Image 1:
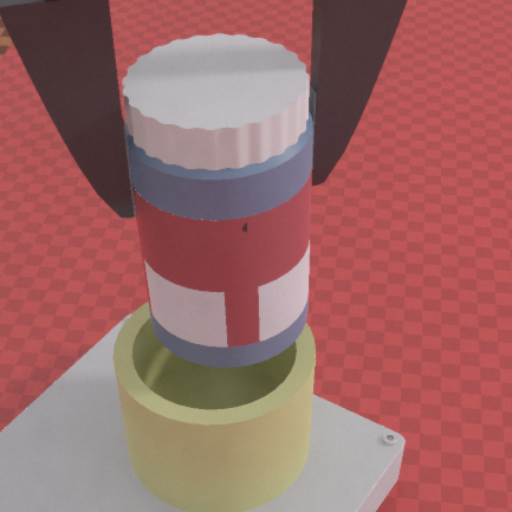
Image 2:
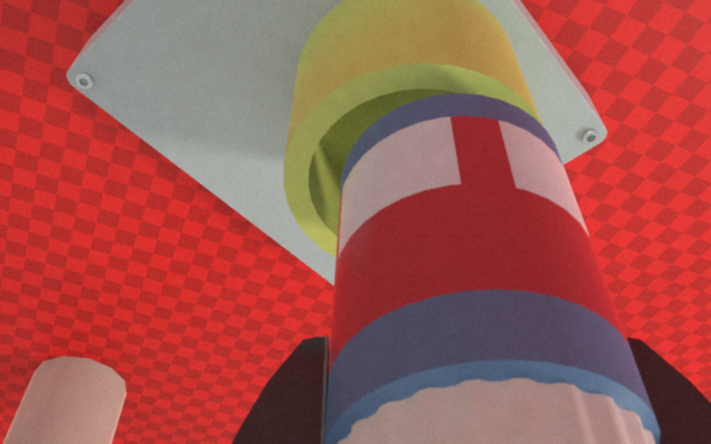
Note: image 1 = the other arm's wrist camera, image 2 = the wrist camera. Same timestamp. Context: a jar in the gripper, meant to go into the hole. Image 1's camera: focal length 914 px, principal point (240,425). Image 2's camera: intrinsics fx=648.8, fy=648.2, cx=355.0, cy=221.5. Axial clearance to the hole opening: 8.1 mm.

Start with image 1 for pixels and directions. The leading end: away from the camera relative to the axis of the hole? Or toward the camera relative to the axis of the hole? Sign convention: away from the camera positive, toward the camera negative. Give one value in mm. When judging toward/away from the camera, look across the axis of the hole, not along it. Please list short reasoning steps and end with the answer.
Image 1: leading end at (229,315), hole at (214,348)
Image 2: leading end at (448,184), hole at (416,184)
Let g be the gap along the axis, d the offset away from image 1's camera, and s the offset to the right in image 1
s ≈ 5.6 mm
In image 1 it looks 11.0 mm out along the axis: 0.72 g + 0.7 d - 0.01 s = 11.0
In image 2 it looks 1.1 mm out along the axis: 0.62 g - 0.73 d + 0.29 s = 1.1
Solving: g = 8.0 mm, d = 7.5 mm
So: 7.5
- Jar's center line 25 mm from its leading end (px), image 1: (226,258)
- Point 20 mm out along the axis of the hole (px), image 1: (212,305)
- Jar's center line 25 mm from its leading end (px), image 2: (458,254)
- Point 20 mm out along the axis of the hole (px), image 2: (421,235)
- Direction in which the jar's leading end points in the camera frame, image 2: [0.02, -0.66, 0.75]
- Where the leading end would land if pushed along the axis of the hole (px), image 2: (445,165)
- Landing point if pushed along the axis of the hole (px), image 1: (229,332)
